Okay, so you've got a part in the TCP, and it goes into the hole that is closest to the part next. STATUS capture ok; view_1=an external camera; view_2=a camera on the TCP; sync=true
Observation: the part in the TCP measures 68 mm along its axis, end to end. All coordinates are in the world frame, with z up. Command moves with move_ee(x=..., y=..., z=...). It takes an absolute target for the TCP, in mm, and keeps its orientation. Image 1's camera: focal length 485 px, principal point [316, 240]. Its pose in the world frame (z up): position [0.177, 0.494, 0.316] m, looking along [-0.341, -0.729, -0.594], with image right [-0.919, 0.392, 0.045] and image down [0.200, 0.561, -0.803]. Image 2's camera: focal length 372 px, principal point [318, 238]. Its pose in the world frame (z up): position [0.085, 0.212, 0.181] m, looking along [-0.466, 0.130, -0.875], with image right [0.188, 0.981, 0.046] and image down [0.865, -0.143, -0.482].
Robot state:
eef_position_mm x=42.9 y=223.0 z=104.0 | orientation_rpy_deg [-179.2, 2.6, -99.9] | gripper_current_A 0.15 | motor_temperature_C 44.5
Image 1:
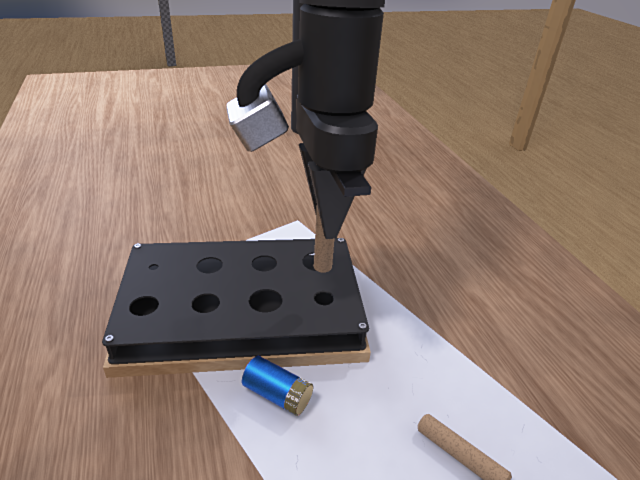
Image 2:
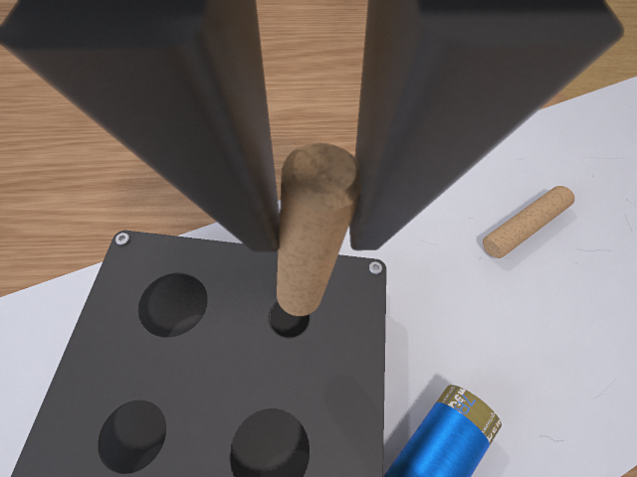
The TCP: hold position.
move_ee(x=42.9, y=223.0, z=104.0)
